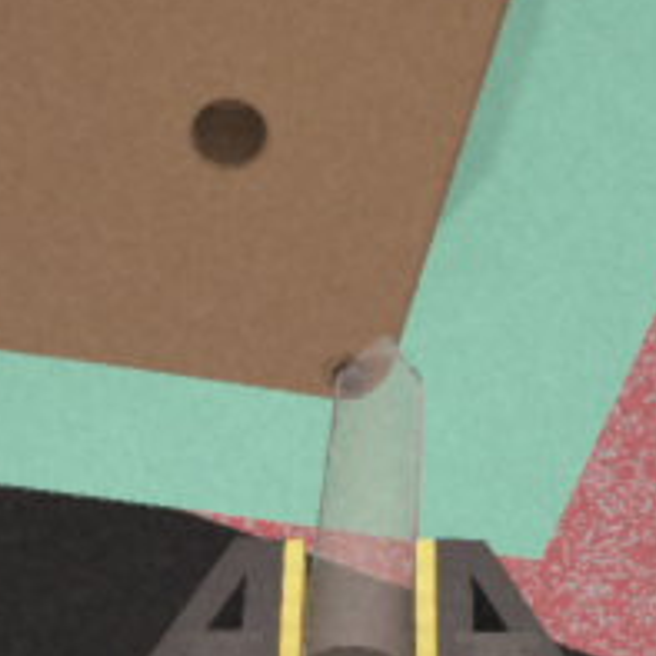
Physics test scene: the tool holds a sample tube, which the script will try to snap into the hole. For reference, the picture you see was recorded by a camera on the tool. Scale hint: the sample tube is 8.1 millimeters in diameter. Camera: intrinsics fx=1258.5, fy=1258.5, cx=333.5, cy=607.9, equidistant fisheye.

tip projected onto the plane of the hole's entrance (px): (356, 123)
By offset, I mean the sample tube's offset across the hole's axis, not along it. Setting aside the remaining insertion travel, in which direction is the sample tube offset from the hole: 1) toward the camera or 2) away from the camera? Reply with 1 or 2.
1
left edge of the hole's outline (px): (191, 136)
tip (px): (383, 345)
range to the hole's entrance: 16.3 cm
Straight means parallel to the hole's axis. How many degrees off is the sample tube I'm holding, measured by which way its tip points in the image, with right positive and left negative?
7°
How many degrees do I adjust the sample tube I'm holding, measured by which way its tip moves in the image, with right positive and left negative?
-7°
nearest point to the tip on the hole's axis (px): (212, 359)
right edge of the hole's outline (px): (266, 133)
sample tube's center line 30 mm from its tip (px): (364, 572)
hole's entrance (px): (228, 134)
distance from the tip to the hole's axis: 16 mm
